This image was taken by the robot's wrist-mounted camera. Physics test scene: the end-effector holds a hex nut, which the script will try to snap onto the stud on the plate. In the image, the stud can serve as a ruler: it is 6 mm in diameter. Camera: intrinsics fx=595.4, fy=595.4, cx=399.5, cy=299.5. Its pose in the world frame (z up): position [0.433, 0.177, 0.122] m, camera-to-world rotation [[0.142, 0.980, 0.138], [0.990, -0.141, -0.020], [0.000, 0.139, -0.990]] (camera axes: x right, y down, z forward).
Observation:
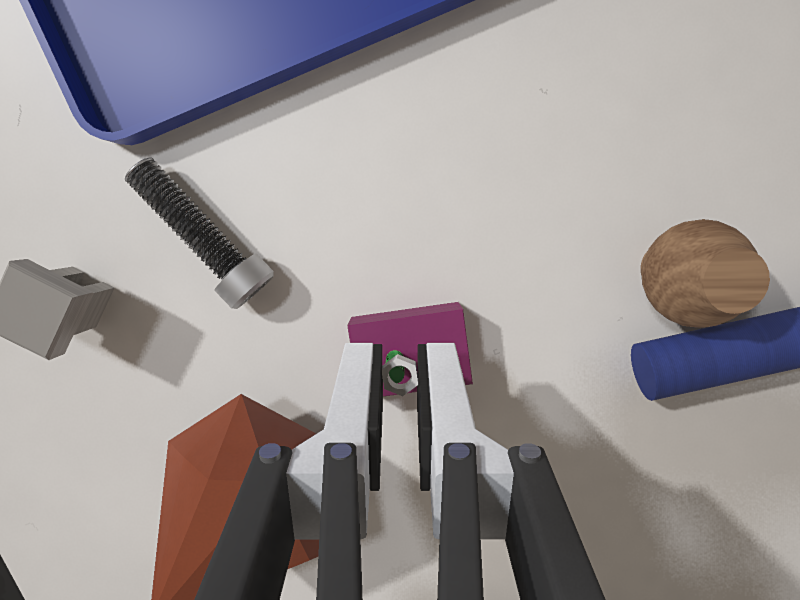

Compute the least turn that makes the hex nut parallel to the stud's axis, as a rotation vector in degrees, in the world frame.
[-2, 0, 0]
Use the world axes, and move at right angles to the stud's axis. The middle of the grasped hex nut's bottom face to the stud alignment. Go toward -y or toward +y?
-y
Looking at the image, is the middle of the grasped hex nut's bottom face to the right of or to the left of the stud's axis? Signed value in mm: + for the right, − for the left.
1.8
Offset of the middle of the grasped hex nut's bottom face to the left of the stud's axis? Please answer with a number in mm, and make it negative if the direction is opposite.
-1.8
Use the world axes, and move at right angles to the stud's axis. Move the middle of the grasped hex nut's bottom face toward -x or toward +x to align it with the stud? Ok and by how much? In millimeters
+x, 1.3 mm
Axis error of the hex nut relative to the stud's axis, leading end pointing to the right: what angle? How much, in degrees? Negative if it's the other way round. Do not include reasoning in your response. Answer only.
2
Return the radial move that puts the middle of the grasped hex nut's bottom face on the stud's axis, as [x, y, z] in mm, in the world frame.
[1.3, -2.0, 0.0]
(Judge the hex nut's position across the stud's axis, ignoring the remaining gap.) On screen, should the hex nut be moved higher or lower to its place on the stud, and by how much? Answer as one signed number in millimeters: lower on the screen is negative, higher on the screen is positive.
-1.6 mm
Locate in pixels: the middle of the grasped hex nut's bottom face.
(400, 372)
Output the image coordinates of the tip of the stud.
(394, 374)
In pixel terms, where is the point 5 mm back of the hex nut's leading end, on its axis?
(399, 377)
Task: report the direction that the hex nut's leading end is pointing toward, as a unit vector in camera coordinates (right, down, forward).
[0.03, -0.14, 0.99]
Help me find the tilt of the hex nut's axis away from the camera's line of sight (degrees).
15°
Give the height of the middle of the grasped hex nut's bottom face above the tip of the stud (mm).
3.7 mm
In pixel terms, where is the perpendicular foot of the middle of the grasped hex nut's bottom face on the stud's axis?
(394, 378)
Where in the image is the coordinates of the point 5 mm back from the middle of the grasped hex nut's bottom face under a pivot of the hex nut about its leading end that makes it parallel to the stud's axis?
(400, 377)
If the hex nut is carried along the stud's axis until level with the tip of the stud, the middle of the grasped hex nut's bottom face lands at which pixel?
(400, 369)
